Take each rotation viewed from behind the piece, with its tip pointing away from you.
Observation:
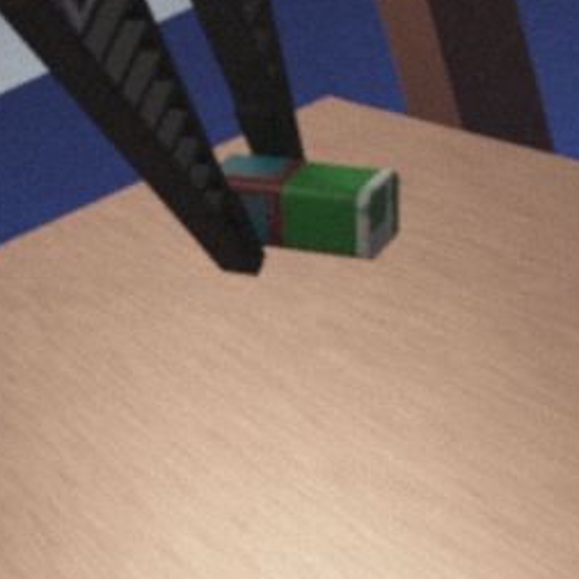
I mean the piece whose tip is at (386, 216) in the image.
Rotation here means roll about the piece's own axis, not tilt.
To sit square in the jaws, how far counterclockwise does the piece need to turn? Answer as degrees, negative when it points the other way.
-30
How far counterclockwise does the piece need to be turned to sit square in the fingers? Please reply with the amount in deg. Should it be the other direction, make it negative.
-30
